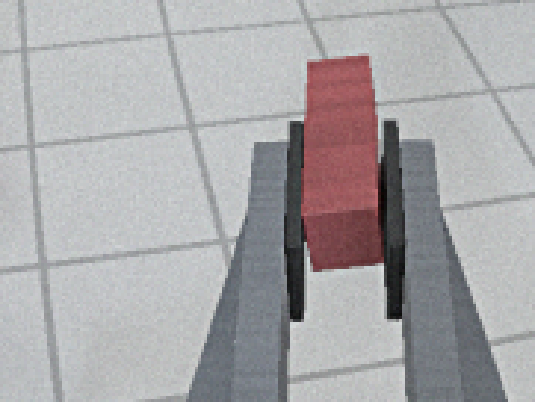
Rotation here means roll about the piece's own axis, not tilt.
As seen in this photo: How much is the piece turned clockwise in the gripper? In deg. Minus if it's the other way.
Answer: -7
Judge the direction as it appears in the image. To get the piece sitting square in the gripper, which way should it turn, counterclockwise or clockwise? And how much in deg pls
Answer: 7° clockwise
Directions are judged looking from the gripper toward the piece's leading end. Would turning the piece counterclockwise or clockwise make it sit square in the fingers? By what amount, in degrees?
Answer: 7° clockwise
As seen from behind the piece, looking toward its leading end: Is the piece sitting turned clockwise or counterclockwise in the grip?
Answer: counterclockwise
